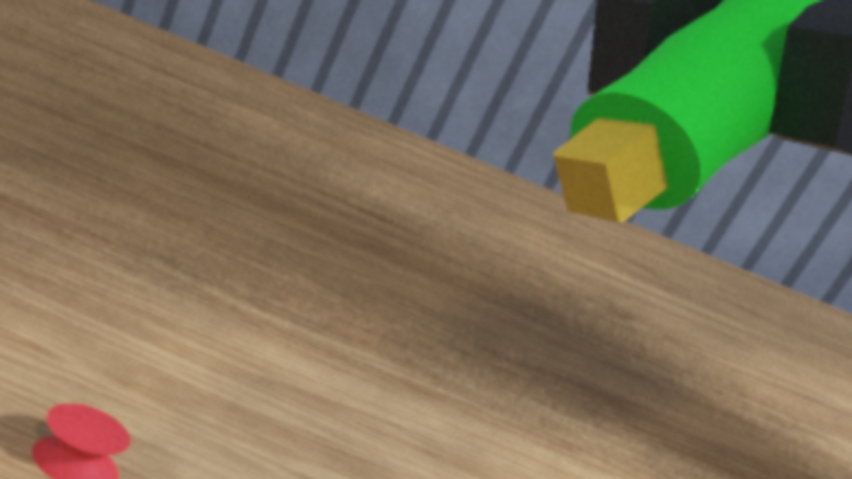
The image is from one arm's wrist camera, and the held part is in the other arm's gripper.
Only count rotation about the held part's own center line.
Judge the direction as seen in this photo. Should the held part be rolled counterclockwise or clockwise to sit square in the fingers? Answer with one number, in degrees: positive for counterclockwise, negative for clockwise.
-6.5
